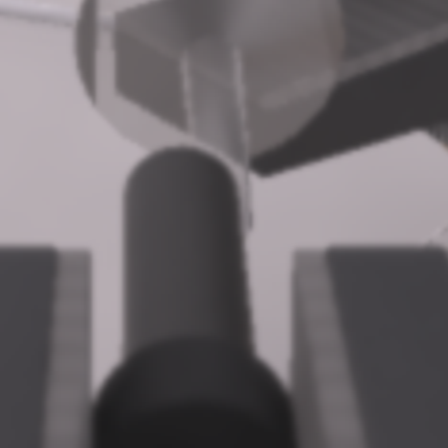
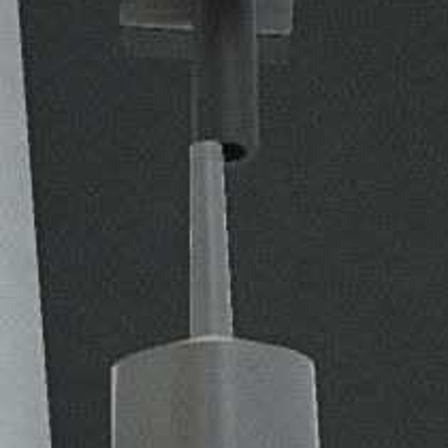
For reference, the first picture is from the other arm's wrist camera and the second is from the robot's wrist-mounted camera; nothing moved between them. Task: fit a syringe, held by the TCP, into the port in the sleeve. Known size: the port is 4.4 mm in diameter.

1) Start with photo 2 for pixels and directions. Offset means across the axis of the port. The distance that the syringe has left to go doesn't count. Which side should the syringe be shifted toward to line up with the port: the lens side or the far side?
the far side
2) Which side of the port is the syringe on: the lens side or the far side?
the lens side
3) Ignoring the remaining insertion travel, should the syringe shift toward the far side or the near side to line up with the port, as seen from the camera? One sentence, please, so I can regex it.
It should shift toward the far side.
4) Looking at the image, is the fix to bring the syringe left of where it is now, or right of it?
The fix is to bring it right.
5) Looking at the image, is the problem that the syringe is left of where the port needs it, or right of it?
It's left of it.
